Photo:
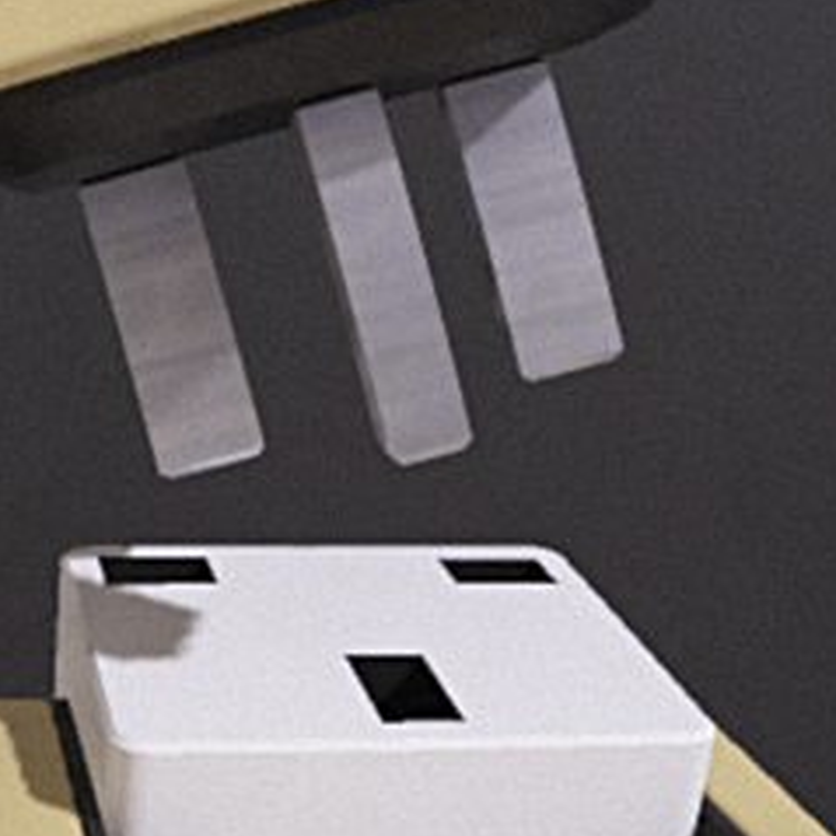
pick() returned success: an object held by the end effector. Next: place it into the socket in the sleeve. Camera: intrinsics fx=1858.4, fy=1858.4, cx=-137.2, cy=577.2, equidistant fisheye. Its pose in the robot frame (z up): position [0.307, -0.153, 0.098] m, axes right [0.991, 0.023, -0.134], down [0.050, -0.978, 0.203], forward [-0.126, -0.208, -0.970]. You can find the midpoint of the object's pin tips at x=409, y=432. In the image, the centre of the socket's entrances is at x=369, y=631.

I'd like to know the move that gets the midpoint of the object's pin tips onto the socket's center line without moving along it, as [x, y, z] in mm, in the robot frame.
[-0.7, 0.4, -2.3]
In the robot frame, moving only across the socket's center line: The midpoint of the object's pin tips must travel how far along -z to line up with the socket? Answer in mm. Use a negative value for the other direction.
2.3
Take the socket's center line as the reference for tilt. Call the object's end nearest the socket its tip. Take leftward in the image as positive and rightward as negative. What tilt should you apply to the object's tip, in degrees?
20°
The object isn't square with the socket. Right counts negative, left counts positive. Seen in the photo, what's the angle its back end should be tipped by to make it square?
-20°
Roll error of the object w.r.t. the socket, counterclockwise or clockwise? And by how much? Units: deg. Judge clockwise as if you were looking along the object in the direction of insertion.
9 degrees clockwise
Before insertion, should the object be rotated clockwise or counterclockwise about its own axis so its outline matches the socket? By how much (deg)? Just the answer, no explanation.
9 degrees counterclockwise
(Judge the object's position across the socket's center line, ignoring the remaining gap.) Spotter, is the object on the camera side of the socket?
Yes
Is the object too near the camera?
Yes
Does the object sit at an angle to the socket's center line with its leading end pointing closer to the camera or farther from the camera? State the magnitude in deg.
9 degrees closer
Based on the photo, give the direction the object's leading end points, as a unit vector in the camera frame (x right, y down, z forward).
[0.29, 0.95, 0.13]
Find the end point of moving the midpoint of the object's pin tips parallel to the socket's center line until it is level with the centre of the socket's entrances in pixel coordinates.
x=386, y=648
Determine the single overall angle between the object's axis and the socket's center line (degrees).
22
